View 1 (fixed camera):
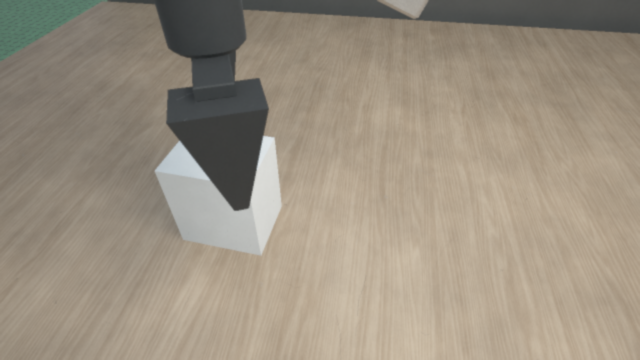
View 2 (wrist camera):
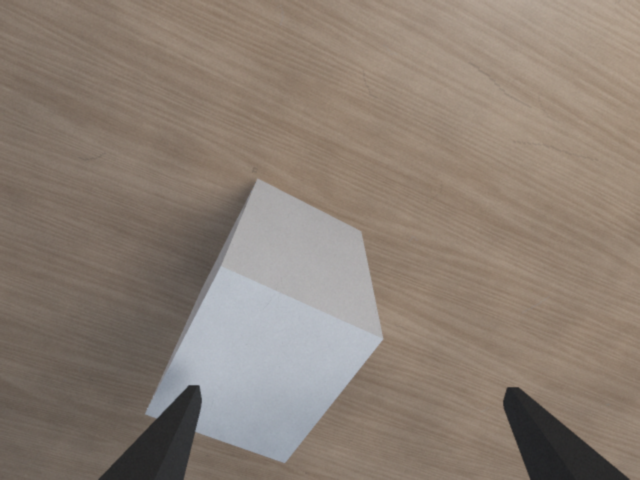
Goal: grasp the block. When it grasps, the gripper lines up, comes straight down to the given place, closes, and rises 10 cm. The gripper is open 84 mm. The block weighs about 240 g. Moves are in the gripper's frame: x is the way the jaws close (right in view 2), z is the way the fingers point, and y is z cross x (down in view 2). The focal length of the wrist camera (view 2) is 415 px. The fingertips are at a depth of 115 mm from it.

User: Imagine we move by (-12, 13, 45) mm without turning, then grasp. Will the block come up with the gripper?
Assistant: No
